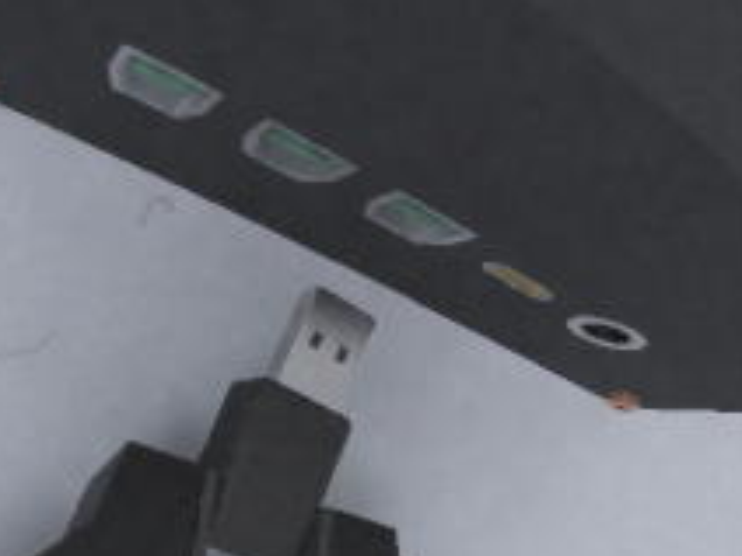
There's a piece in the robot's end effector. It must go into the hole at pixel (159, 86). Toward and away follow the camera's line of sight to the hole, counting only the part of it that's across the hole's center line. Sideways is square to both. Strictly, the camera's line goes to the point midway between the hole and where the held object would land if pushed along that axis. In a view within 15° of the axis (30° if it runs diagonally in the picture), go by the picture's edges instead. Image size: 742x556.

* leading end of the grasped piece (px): (334, 305)
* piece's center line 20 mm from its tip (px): (264, 467)
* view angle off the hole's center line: 66 degrees
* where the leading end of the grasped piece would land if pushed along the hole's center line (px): (358, 237)
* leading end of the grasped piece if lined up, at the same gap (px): (120, 167)
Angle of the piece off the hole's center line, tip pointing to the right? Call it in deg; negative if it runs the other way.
5
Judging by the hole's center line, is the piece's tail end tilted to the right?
no
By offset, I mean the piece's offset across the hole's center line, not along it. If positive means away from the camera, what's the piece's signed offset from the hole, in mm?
+20 mm
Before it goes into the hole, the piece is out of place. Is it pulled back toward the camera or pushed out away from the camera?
Pushed out
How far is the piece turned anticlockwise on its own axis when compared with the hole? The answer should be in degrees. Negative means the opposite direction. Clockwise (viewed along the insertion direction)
0
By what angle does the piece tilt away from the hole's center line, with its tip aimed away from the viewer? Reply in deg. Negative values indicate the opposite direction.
2
